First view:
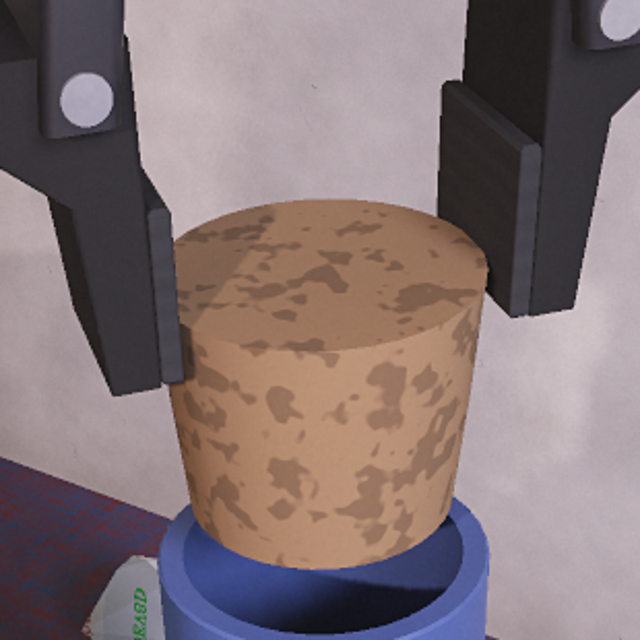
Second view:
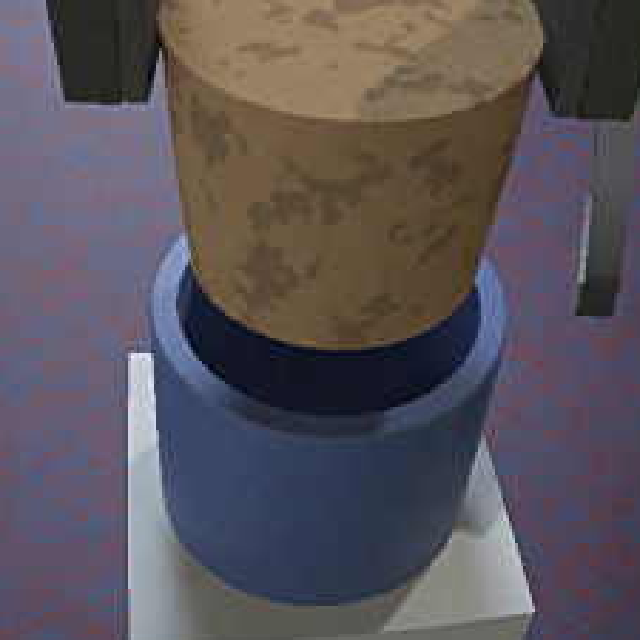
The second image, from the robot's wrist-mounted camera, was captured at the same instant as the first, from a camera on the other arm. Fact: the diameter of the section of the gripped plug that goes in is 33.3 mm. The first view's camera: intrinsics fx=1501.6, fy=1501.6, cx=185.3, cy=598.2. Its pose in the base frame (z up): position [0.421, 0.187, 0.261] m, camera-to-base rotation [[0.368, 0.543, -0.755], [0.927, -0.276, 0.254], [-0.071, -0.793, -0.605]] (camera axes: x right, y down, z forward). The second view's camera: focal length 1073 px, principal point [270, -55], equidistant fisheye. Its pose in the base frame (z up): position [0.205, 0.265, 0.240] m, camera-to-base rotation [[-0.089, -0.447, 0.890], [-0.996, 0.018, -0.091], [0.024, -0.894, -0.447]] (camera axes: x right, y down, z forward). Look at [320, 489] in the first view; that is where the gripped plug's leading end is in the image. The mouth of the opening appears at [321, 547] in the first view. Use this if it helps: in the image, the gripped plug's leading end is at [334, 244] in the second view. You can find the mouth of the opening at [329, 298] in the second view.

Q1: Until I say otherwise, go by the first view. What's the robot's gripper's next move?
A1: It's lined up and straight, so push it straight in.
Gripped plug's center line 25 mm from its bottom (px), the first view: [317, 295]
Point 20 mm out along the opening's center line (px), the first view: [318, 401]
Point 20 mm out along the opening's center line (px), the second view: [341, 156]
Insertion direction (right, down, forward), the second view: [-0.02, 0.89, 0.45]
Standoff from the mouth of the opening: 8.2 mm
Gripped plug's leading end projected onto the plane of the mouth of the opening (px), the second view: [329, 298]
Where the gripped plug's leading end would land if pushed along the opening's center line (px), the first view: [321, 546]

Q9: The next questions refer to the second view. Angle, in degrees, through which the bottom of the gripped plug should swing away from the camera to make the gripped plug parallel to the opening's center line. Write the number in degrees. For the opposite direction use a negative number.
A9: +1.1
